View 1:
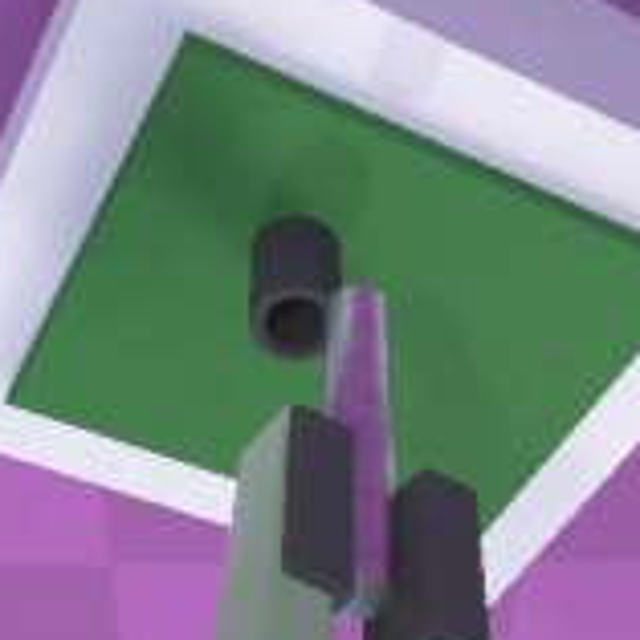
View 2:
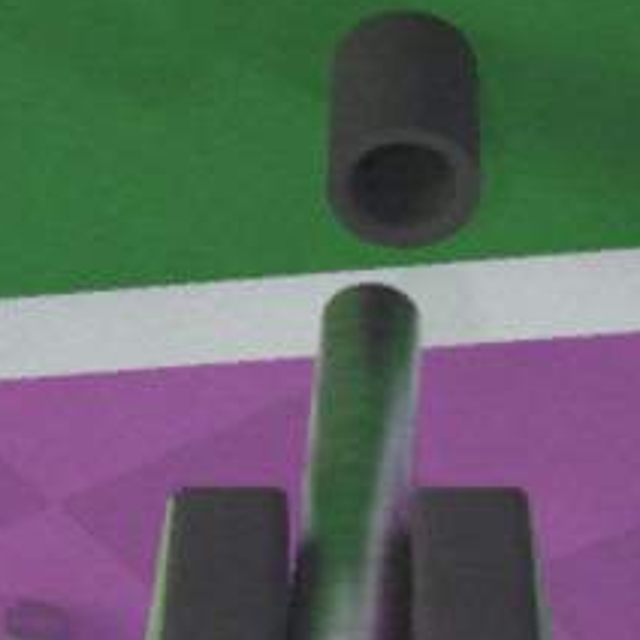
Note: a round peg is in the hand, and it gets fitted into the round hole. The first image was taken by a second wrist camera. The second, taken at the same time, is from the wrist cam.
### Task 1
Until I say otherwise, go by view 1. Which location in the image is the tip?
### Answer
[356, 310]

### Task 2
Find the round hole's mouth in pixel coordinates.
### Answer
[296, 325]

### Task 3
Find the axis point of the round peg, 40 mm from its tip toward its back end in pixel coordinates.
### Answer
[355, 568]

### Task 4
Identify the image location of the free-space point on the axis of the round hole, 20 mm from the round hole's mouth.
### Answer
[297, 427]

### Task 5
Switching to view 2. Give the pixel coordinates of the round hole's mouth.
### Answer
[403, 190]

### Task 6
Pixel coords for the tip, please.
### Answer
[371, 323]

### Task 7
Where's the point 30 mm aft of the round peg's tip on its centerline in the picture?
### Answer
[353, 565]

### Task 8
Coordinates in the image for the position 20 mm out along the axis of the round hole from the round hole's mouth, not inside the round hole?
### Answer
[401, 355]

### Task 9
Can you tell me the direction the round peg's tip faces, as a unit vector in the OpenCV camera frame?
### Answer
[0.05, -0.60, 0.80]

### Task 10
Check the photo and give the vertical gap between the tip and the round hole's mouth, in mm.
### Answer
5.5 mm

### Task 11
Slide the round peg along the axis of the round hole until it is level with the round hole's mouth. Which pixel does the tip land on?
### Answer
[372, 280]

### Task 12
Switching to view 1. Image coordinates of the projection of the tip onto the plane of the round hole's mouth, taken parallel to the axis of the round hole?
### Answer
[354, 284]

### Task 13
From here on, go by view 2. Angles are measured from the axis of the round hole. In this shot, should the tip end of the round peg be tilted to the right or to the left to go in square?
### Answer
It should be tilted to the left.

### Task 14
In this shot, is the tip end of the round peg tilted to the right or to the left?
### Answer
It's tilted to the right.

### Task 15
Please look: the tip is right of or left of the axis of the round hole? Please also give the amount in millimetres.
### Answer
Left, 2.5 mm

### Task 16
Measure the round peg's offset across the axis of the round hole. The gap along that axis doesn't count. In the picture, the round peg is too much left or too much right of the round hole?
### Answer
Too much left

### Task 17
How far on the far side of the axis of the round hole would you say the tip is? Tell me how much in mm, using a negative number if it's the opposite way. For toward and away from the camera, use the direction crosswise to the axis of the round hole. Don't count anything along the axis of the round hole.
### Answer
10.1

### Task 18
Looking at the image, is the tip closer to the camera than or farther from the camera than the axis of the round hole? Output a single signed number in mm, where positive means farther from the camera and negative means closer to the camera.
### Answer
10.1

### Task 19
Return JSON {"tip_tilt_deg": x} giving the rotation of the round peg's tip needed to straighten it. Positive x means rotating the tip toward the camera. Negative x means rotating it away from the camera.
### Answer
{"tip_tilt_deg": 6}

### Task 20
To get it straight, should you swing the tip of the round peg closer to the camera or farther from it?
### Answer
closer

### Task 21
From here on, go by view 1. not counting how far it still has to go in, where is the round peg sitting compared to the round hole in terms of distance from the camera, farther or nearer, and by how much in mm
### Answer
nearer, 6.7 mm

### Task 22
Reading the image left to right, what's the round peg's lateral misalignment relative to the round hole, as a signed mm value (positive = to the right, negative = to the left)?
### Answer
+7.9 mm
